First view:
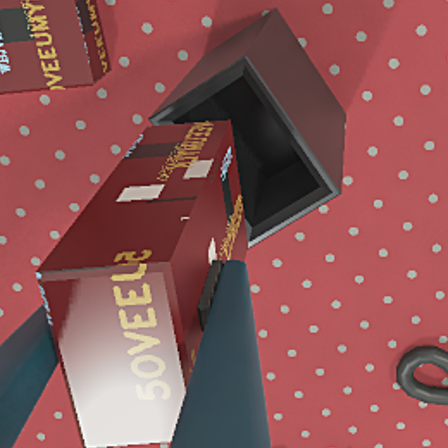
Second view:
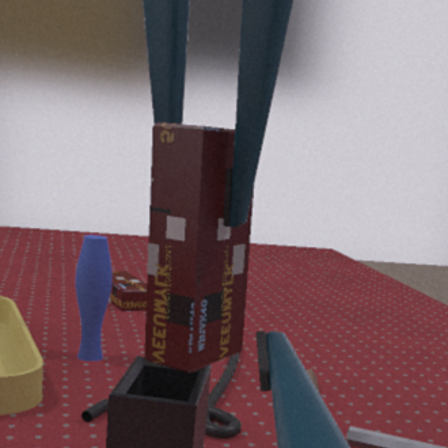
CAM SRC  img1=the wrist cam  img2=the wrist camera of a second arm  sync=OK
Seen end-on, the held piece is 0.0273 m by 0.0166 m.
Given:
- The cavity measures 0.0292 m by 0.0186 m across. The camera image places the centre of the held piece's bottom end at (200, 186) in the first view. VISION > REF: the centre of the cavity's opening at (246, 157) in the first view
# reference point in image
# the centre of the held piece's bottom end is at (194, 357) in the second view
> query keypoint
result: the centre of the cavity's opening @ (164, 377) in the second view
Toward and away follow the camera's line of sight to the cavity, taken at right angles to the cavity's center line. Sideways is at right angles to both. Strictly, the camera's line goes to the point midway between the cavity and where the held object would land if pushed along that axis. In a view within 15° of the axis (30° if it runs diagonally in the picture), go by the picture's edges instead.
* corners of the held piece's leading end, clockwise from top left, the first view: (153, 129), (227, 123), (243, 239), (174, 245)
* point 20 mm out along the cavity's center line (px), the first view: (232, 191)
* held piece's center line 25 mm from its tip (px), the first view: (179, 234)
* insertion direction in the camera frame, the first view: [0.00, -0.42, 0.91]
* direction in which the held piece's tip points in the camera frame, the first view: [-0.04, -0.41, 0.91]
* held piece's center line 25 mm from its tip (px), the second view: (199, 276)
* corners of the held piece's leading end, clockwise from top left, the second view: (148, 361), (199, 343), (238, 353), (189, 372)
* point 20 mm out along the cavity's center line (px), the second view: (169, 315)
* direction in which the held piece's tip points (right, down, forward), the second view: [-0.08, 0.96, 0.26]
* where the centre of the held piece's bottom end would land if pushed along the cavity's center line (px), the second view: (192, 383)
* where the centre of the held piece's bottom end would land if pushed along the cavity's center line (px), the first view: (207, 172)

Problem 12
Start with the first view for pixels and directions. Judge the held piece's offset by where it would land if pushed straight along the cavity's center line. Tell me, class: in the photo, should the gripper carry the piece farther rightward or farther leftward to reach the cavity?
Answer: It should carry it farther rightward.

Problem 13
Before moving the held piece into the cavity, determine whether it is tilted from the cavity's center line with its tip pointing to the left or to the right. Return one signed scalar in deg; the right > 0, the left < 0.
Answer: -1

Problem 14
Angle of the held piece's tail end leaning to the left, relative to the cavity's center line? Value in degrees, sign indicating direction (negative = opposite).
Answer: -1

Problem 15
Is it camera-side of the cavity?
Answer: No.

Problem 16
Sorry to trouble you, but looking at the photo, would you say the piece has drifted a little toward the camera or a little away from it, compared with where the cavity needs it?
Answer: away

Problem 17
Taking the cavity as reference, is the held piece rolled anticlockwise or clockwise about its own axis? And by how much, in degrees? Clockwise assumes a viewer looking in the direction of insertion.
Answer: 28° clockwise

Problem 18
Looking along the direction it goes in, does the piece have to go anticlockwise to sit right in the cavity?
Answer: Yes

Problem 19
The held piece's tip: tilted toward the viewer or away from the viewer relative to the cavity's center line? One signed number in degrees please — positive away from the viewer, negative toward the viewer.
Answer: 1

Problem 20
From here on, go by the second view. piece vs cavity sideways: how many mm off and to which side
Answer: 9 mm, right

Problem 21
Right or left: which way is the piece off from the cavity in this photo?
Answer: It's off to the right.
